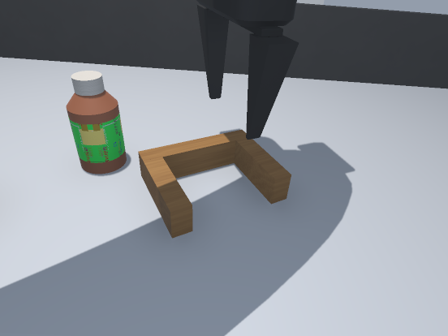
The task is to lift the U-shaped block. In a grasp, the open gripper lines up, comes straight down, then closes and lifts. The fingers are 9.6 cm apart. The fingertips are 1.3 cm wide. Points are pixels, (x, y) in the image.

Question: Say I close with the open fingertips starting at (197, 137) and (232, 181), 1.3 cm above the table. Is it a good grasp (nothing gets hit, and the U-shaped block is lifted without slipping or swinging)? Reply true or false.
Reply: true
